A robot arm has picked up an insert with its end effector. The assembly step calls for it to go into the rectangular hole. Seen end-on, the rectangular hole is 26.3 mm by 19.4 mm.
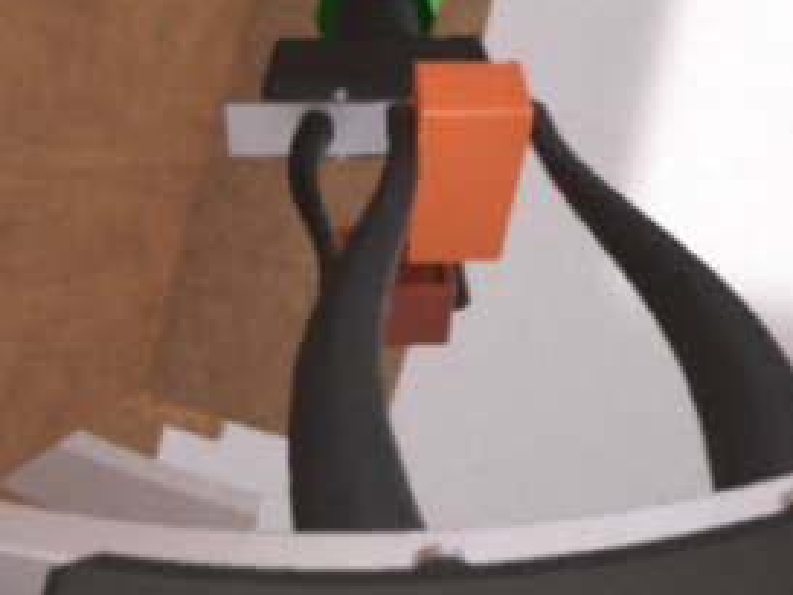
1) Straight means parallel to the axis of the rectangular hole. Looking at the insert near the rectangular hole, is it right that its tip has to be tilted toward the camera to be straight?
Yes

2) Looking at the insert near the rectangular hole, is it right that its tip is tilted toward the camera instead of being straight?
No

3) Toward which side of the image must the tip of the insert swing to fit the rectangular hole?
Right

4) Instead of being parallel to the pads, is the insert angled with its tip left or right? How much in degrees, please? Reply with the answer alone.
left, 1°

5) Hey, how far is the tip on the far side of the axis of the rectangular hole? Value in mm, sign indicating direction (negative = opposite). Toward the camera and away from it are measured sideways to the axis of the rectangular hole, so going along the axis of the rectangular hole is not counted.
-2.2

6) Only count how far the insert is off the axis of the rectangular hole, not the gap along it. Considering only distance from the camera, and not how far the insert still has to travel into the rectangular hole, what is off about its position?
It is too close to the camera

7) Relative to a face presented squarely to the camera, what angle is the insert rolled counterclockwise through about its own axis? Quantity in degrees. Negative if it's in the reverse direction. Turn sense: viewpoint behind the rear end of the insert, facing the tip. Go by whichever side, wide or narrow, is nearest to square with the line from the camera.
12
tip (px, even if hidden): (450, 238)
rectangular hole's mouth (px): (394, 257)
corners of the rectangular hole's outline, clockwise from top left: (345, 231), (440, 229), (446, 283), (345, 286)
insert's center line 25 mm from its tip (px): (460, 176)
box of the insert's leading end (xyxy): [407, 214, 495, 262]
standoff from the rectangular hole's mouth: 11.7 mm
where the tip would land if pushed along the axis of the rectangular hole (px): (448, 266)
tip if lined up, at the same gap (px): (395, 229)
